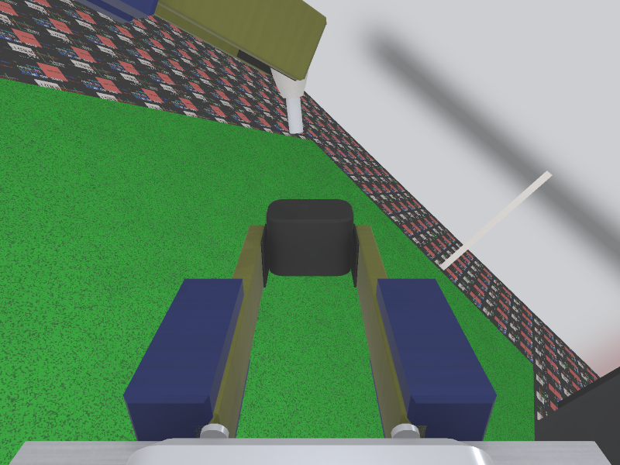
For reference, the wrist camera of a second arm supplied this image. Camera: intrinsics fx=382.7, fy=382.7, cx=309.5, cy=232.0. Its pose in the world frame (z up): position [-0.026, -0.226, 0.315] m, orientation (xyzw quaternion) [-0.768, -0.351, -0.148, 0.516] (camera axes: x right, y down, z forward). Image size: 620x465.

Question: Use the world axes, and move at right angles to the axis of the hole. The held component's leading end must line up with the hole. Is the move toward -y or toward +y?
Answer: +y

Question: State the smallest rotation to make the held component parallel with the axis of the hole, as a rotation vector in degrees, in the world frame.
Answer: [0, 6, 2]

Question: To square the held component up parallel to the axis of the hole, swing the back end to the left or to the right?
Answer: right

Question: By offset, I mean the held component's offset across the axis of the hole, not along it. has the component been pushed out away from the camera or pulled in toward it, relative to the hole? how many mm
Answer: pulled in toward the camera, 1.7 mm

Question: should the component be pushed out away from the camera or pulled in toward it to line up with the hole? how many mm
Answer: pushed out away from the camera, 1.7 mm

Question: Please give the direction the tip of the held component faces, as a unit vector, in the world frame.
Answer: [0.65, 0.18, -0.74]
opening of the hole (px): (305, 206)
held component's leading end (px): (296, 132)
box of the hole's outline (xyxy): [298, 204, 311, 209]
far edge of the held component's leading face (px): (296, 131)
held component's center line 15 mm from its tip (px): (291, 88)
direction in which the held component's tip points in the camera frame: [0.09, 0.92, 0.39]
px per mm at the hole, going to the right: 2.5
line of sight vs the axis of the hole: 67°
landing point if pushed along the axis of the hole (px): (297, 208)
